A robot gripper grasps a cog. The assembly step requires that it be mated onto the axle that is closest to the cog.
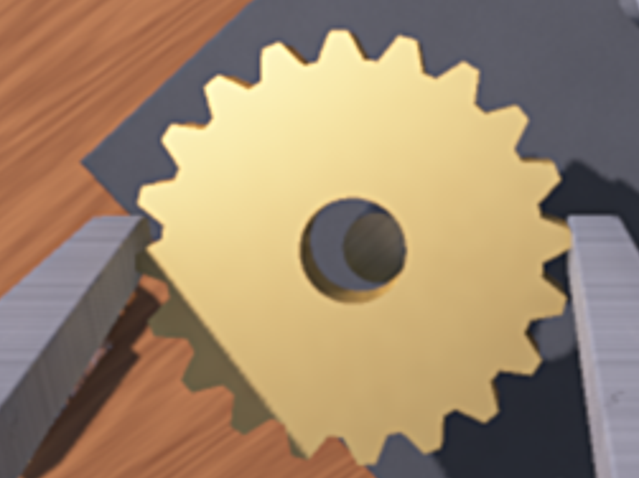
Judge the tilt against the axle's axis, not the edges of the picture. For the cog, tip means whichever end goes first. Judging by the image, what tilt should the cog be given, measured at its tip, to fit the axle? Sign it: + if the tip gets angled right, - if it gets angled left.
2°
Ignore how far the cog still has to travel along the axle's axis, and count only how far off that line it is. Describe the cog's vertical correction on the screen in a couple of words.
Move it down
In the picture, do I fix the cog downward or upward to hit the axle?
Fix it downward in the picture.
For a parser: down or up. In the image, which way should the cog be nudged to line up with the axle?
down
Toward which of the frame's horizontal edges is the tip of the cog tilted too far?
Toward the bottom edge
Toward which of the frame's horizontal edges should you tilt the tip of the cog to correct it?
Toward the top edge
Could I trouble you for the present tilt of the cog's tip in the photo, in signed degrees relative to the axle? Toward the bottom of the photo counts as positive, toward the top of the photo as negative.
+5°
